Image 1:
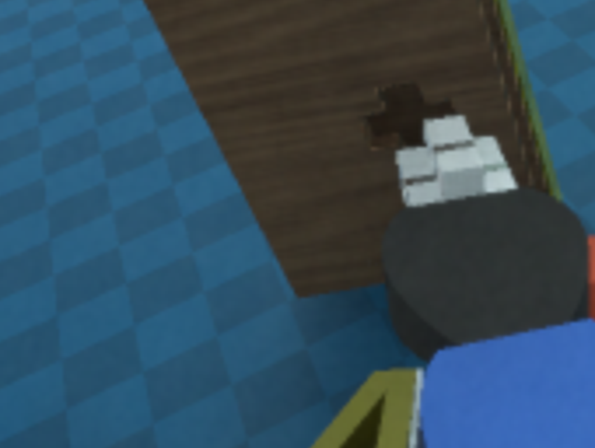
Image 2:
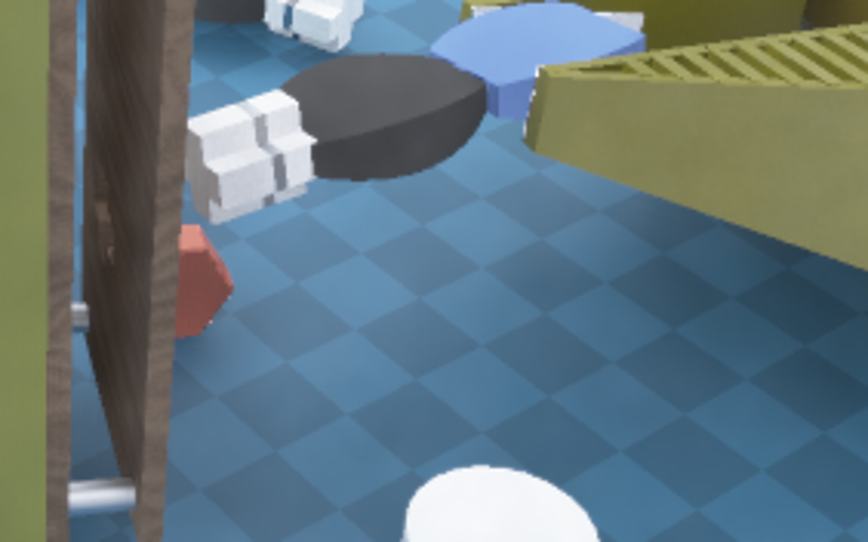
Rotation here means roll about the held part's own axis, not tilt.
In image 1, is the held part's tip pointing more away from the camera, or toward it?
Away
